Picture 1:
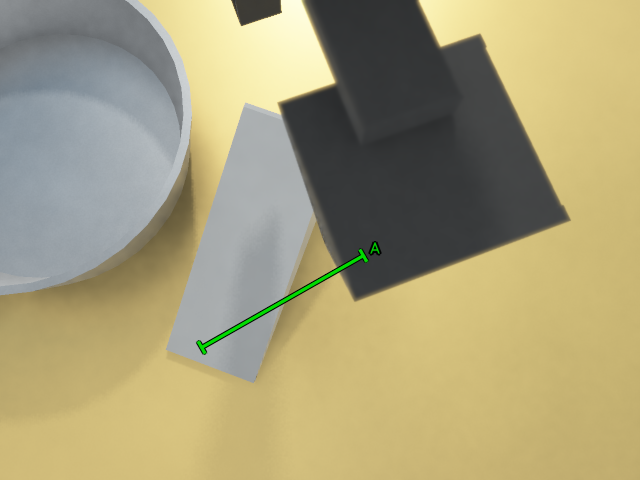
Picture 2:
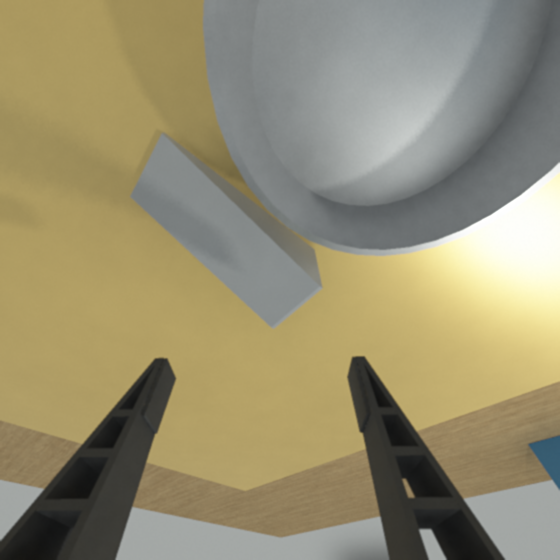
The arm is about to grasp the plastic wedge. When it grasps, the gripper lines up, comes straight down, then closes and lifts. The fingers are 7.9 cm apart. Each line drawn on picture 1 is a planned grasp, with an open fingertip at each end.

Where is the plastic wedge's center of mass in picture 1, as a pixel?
(264, 218)

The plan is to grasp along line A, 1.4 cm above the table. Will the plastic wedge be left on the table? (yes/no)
yes
